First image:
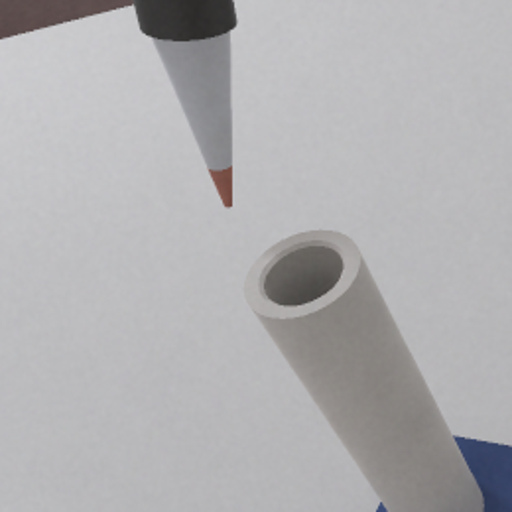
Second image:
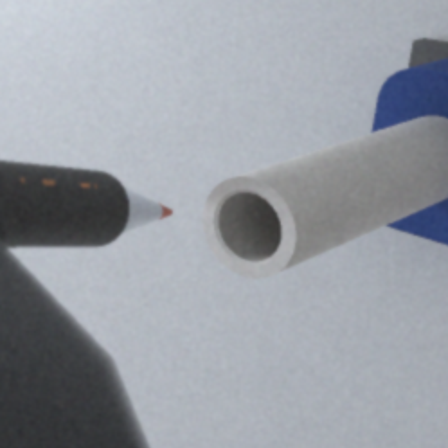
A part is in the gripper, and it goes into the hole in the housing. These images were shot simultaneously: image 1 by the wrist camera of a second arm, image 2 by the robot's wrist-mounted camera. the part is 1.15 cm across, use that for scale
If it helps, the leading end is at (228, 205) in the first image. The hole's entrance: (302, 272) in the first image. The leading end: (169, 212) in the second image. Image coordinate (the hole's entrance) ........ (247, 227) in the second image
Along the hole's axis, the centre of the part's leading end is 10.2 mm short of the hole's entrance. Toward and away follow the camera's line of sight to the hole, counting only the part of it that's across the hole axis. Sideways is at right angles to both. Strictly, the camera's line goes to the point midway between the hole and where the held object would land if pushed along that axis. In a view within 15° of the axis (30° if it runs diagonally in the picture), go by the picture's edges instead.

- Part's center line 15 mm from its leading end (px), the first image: (207, 107)
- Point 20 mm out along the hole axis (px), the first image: (241, 168)
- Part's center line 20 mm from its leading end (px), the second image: (114, 209)
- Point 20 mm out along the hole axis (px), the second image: (177, 254)
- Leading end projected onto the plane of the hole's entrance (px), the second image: (204, 200)
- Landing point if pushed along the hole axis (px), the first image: (259, 255)
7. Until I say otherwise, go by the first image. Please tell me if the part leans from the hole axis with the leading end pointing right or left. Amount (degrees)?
17° left
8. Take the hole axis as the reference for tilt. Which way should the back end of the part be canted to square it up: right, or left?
It should be canted left.
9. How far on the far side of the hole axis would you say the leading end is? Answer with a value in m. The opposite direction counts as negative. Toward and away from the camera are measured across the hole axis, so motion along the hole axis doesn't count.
0.0082
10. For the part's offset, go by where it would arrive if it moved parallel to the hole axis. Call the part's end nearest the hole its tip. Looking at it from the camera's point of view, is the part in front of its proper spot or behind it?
behind
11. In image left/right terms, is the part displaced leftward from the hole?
Yes
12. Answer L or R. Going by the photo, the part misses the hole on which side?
L
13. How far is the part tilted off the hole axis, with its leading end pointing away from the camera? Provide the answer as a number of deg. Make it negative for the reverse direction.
-4
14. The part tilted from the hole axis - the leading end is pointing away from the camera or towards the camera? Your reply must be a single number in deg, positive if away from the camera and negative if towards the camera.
-4
